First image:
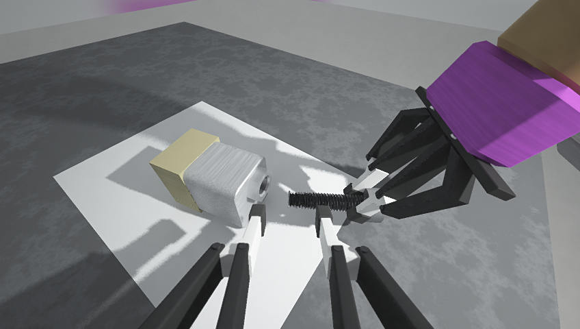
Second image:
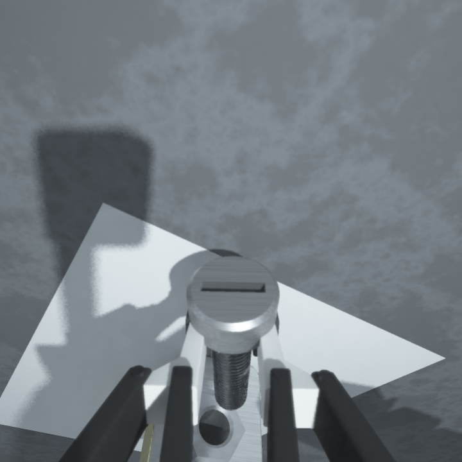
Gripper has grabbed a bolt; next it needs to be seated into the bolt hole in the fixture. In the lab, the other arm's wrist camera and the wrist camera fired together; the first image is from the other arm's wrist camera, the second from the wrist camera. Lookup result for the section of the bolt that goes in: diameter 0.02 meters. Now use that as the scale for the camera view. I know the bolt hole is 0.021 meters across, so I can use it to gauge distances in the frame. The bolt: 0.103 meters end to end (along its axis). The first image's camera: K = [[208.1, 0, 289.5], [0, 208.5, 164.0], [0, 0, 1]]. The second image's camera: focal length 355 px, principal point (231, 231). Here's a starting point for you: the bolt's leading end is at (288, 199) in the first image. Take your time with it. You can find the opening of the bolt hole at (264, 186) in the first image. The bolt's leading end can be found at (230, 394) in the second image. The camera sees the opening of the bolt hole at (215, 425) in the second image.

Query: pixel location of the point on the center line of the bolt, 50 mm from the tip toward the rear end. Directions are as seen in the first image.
(332, 202)
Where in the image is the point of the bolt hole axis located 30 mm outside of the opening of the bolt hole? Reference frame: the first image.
(289, 195)
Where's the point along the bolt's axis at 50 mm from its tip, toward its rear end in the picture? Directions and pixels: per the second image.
(231, 352)
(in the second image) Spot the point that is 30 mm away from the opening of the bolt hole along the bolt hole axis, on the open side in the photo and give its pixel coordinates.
(232, 410)
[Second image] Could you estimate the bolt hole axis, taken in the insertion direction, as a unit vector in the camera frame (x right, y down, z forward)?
[-0.36, 0.67, 0.66]
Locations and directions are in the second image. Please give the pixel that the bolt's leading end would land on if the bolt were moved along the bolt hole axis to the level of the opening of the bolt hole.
(215, 410)
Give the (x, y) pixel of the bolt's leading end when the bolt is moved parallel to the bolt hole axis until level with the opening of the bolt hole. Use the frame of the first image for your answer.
(265, 190)
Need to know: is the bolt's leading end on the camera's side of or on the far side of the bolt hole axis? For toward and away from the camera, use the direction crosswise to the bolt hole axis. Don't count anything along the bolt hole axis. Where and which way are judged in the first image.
far side
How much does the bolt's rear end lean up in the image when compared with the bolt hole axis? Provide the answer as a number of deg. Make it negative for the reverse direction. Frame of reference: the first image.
+16.6
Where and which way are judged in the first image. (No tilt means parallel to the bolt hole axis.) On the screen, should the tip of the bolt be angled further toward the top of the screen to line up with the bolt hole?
Yes
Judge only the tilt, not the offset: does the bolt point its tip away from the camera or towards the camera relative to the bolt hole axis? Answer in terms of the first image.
towards
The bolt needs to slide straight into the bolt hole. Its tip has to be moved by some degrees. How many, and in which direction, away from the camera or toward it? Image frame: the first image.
12.1 degrees, away from the camera.
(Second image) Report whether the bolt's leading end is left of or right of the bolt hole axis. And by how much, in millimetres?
left, 0.4 mm
